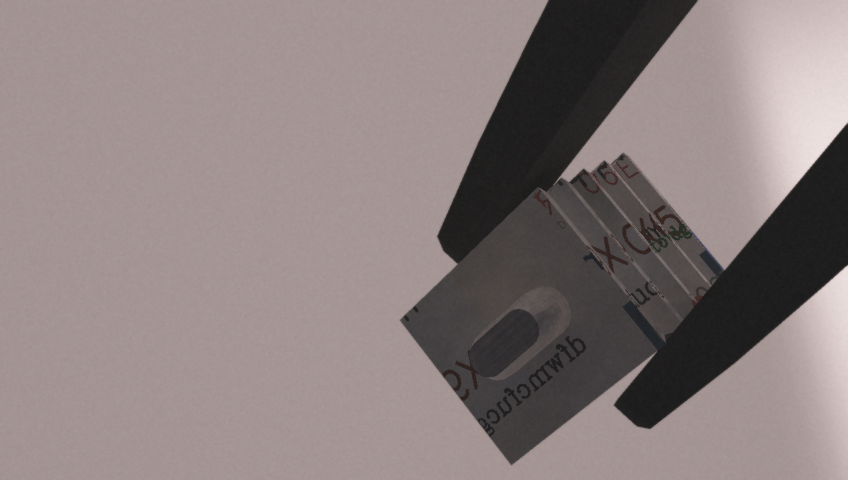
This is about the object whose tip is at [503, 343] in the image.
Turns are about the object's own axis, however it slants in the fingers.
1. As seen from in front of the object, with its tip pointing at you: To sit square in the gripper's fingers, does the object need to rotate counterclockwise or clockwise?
Counterclockwise
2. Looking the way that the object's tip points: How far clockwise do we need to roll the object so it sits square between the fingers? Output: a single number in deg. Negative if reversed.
+11
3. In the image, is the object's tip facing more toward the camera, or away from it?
Toward
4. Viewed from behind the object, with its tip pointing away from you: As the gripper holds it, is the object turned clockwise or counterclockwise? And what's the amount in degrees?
Counterclockwise, 11 deg
